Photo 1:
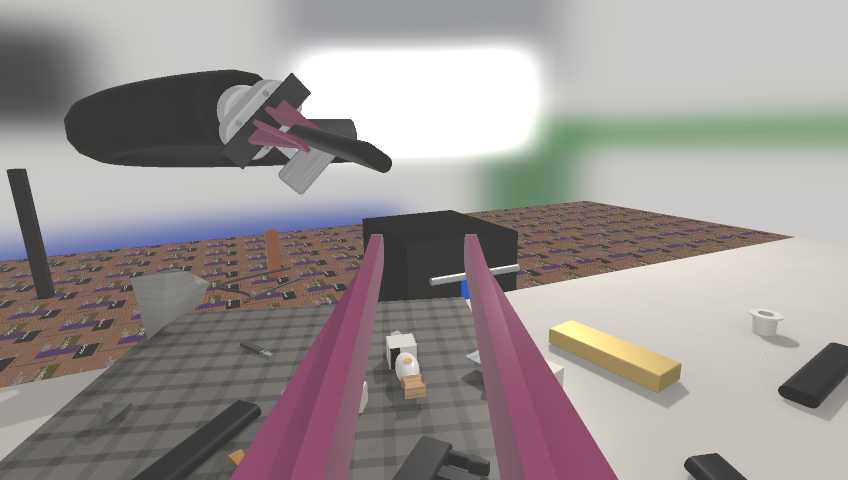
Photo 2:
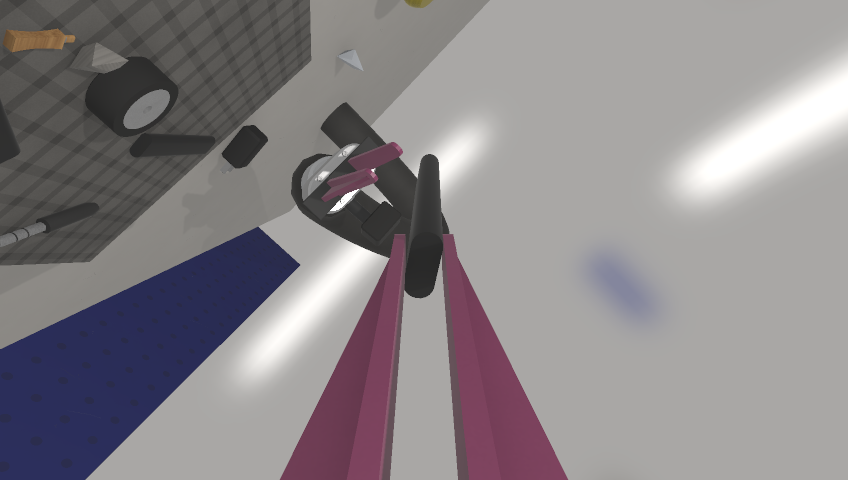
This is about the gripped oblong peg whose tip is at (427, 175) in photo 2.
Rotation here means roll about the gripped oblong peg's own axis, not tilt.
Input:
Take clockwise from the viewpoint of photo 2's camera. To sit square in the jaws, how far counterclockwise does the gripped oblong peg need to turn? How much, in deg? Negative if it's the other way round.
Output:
11

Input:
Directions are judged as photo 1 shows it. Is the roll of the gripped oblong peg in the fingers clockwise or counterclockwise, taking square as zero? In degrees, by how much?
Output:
11° counterclockwise

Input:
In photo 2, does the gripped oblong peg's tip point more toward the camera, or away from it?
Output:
away
